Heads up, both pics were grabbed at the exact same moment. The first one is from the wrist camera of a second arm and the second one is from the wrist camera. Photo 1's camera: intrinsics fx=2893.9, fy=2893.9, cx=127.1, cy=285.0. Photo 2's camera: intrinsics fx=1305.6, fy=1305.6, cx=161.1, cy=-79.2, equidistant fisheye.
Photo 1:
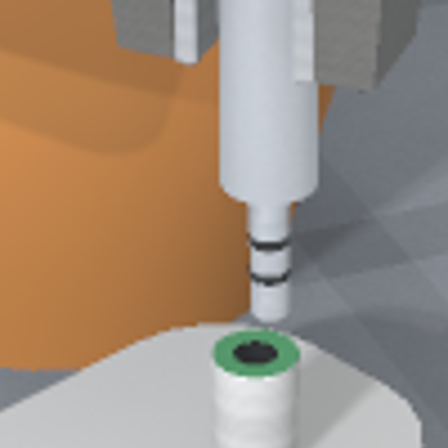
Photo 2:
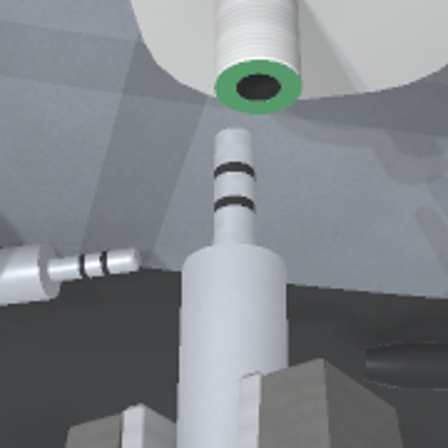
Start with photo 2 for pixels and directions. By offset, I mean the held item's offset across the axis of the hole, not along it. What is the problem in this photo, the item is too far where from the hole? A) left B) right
A
